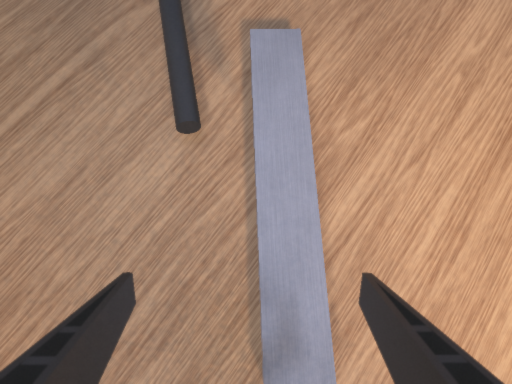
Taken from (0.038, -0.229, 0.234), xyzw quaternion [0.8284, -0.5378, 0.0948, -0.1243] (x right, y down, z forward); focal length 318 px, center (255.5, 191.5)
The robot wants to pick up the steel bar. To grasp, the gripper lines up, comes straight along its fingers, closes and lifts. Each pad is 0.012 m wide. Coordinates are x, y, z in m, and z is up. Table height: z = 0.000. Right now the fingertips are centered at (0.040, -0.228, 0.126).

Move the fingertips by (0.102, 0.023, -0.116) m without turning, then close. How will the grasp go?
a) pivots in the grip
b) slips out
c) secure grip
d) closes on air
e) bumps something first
a

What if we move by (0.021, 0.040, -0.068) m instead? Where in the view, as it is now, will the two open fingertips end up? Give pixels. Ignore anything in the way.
(132, 223) and (263, 224)

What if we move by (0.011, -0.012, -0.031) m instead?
(198, 276) and (370, 277)

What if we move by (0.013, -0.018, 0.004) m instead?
(200, 271) and (429, 271)

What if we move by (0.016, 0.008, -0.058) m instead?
(175, 253) and (317, 254)
